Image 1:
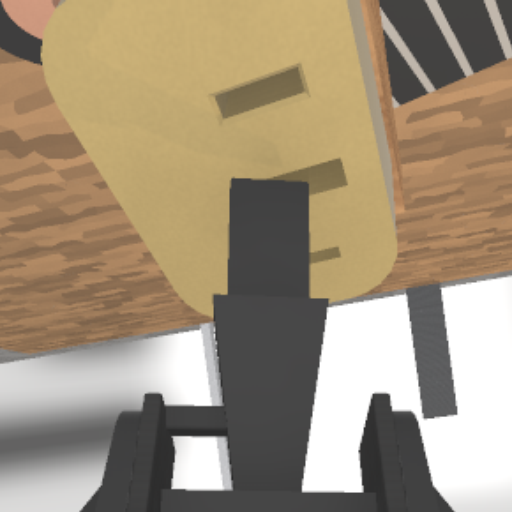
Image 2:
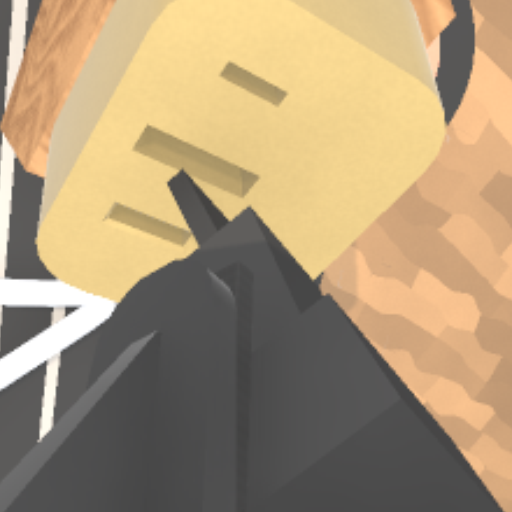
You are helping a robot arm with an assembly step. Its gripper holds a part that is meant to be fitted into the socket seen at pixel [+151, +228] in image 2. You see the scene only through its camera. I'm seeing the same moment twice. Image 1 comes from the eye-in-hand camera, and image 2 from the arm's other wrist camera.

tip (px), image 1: [269, 185]
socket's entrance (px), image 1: [258, 96]
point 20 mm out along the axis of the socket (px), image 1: [244, 181]
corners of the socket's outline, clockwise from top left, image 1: [213, 98], [297, 69], [304, 94], [223, 121]
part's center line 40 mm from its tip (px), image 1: [266, 442]
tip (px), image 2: [200, 203]
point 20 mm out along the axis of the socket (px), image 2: [148, 335]
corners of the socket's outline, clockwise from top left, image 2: [117, 206], [193, 236], [182, 249], [107, 221]
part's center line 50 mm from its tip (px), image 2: [334, 446]
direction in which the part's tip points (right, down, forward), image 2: [-0.33, -0.62, 0.71]
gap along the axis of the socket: 3.5 mm
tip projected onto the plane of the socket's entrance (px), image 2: [200, 185]
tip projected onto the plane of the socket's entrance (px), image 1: [270, 171]
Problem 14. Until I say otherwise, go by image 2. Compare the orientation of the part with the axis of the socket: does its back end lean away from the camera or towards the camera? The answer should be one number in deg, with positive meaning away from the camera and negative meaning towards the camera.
-18
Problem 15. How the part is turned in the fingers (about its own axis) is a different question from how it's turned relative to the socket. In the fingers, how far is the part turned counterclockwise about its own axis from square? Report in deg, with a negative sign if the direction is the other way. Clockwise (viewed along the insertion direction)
-4
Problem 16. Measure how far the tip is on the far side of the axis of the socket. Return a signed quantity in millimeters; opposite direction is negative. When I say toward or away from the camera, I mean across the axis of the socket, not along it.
-9.0
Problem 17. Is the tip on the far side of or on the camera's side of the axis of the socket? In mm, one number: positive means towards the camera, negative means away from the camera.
9.0
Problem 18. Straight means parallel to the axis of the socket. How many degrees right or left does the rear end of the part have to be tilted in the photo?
13° left.
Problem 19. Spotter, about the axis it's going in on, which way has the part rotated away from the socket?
Clockwise
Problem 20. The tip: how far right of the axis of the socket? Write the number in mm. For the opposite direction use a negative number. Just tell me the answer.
7.0
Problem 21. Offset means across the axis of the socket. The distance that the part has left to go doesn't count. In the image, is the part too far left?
No
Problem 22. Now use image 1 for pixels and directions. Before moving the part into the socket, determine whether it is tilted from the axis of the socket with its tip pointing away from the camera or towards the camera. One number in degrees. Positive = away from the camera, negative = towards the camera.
-21
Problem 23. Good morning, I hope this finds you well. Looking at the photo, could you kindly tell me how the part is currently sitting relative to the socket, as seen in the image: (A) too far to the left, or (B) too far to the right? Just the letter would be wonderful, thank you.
B
